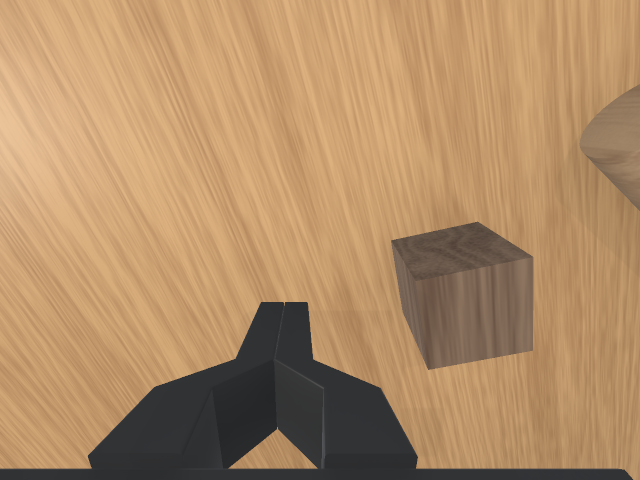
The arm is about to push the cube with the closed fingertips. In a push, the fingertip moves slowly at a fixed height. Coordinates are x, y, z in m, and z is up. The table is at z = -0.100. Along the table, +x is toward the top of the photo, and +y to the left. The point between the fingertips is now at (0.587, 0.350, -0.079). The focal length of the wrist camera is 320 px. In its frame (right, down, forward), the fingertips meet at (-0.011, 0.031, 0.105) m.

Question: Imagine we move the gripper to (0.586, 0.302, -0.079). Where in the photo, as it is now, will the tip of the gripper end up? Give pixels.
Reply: (430, 334)

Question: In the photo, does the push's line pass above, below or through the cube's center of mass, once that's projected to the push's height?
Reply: Below it

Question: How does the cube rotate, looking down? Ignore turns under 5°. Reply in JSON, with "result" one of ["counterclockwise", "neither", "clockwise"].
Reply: {"result": "counterclockwise"}

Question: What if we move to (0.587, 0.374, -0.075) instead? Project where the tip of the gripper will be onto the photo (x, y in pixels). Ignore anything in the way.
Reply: (208, 340)

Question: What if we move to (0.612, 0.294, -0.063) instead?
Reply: (491, 290)

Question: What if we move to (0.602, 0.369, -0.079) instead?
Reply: (220, 292)

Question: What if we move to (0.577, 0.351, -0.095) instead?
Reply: (285, 328)

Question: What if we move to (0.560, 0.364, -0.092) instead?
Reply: (253, 369)
